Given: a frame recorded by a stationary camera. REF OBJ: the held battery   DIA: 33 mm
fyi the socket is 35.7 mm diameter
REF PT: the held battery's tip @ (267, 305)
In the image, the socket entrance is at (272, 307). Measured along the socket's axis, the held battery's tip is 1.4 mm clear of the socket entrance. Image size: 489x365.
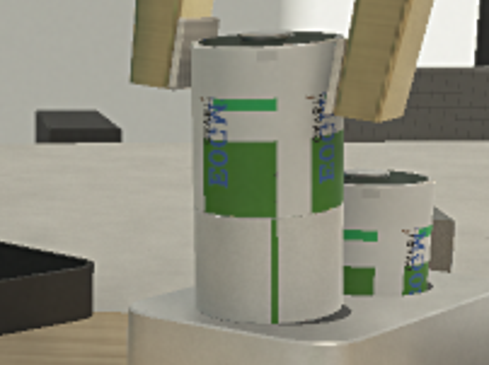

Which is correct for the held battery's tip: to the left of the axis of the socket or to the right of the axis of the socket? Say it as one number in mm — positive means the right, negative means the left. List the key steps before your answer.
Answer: Tip at (267, 305), socket at (272, 307)
Gap along the axis ≈ 1.4 mm
Pushed straight in, it lands at (267, 310)
Its miss has a component of 4.5 px to the left
Scale that way ≈ 4.43 px/mm
Offset = 4.5 / 4.43 = 1.0 mm
Answer: -1.0
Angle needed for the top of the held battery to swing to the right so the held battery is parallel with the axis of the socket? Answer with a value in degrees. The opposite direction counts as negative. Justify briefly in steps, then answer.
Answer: Tip at (267, 305)
50 mm back along its center line: (266, 88)
If it were straight, that would be at (279, 87)
The difference has a component of 12.1 px to the left
At about 4.63 px/mm, that's 12.1 / 4.63 = 2.6 mm
Its top leans asin(2.6 / 50) = 3° that way, so its tip points to the right
Answer: 3
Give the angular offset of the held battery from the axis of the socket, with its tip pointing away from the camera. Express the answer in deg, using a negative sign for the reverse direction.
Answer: 4
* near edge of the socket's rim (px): (271, 324)
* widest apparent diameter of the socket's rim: 156 px
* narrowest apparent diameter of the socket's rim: 32 px
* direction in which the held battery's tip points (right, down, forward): [0.07, 0.96, 0.27]
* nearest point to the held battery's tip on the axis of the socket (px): (272, 301)
